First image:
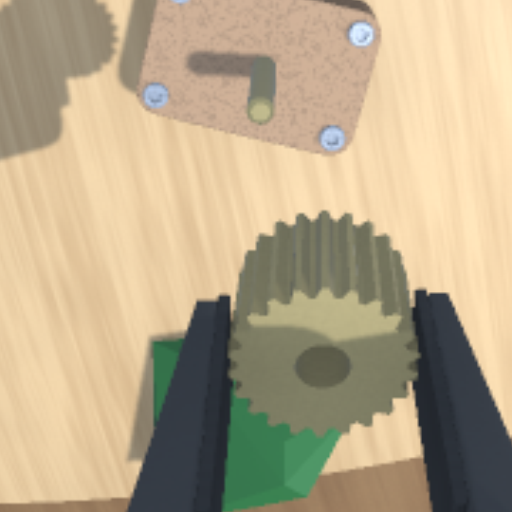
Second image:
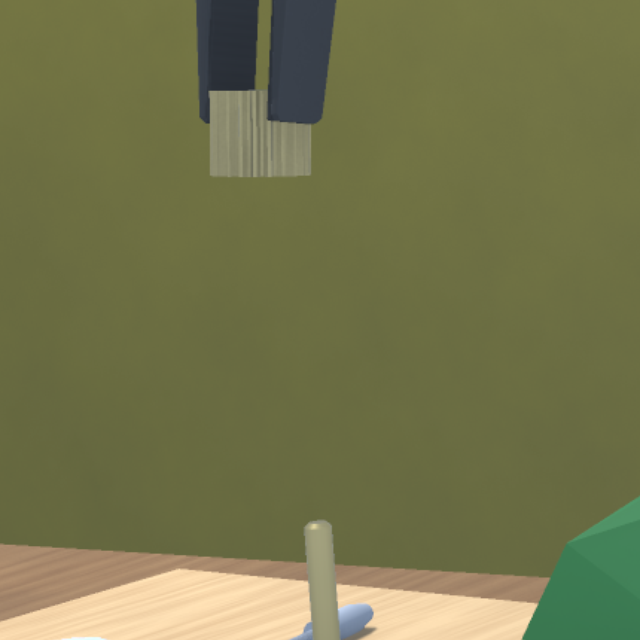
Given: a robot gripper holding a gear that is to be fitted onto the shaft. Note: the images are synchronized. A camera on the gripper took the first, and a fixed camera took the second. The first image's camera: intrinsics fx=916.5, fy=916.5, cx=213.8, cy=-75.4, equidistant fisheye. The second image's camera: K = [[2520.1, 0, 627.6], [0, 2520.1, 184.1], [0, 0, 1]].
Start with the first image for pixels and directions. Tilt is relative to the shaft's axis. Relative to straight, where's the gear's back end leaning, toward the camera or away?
It's leaning away from the camera.
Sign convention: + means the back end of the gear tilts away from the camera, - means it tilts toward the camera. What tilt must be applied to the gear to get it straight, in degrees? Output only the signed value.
-3.7
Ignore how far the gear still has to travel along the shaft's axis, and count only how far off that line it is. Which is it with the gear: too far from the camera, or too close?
Too close to the camera, 1 mm.
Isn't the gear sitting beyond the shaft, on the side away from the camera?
No
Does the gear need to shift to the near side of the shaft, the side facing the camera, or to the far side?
far
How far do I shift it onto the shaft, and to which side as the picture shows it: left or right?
10 mm to the left
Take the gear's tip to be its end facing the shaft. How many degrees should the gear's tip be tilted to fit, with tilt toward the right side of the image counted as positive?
-1.7°
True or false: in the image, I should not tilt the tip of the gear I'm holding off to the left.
False
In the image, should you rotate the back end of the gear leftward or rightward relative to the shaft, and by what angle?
Rightward, 1.7°
